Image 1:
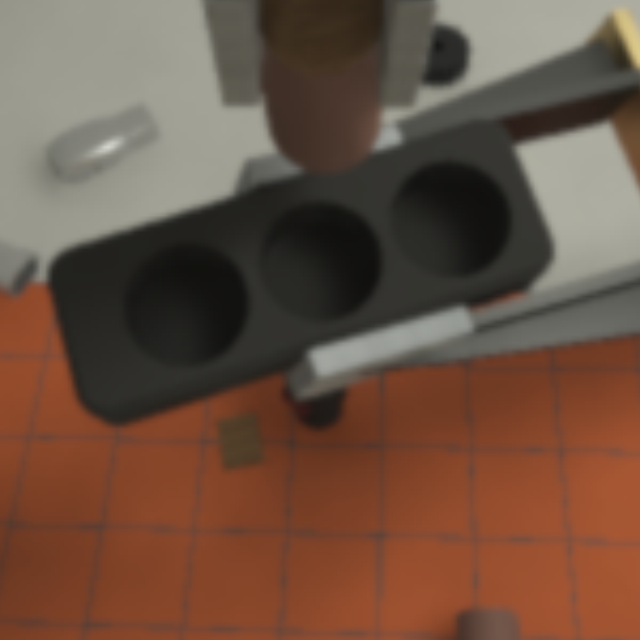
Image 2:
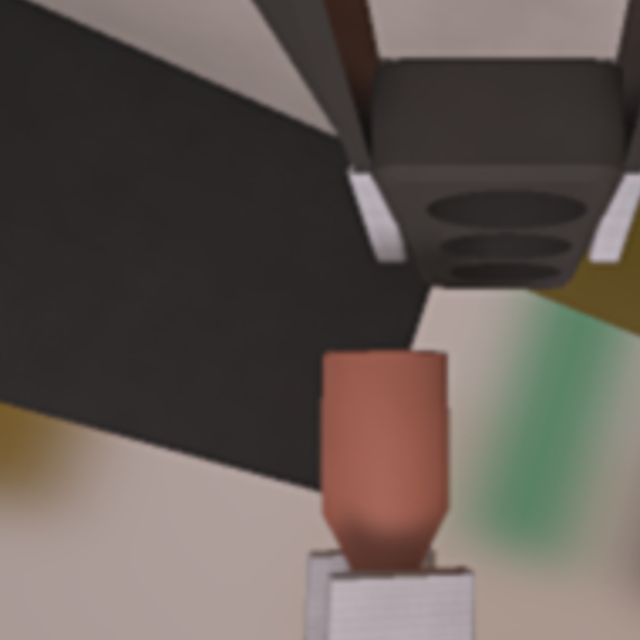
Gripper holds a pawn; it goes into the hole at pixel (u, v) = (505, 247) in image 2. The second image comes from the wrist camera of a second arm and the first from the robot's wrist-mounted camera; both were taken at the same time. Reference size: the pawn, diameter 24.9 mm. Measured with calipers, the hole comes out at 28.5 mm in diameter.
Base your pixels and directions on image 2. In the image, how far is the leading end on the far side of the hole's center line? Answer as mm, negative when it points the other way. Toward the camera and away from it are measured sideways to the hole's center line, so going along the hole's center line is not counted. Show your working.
Image 2: leading end at (386, 353), hole at (505, 247)
Image 1: leading end at (324, 119), hole at (320, 260)
Let g be the gap along the axis, d the offset away from image 2's camera, and s the offset to the right in image 2
s ≈ -24.5 mm
In image 2 it looks 21.1 mm out along the axis: 0.98 g + 0.2 d + 0.01 s = 21.1
In image 1 it looks 0.0 mm across the axis (right is positive): -0.96 d + 0.29 s = 0.0
Solving: g = 23.3 mm, d = -7.4 mm
Final answer: -7.4
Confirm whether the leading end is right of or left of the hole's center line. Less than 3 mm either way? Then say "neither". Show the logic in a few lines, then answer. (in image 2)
Leading end at (386, 353), hole at (505, 247)
Gap along the axis ≈ 23.3 mm
Pushed straight in, it lands at (388, 238)
Its miss has a component of 117.2 px left
Scale that way ≈ 4.79 px/mm
Offset = 117.2 / 4.79 = 24.5 mm
Final answer: Left
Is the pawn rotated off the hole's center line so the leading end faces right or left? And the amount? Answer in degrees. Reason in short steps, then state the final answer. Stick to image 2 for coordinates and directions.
Leading end at (386, 353)
30 mm back along its center line: (386, 505)
If it were straight, that would be at (383, 506)
The difference has a component of 2.1 px right
At about 5.13 px/mm, that's 2.1 / 5.13 = 0.4 mm
Its rear end leans asin(0.4 / 30) = 1° that way, so its leading end points left
Final answer: Left, 1°
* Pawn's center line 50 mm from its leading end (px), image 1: (320, 18)
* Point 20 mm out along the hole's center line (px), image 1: (321, 237)
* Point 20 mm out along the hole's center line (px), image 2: (505, 340)
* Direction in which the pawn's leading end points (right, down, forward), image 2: [-0.01, -0.99, 0.10]
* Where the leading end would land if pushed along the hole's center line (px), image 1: (323, 155)
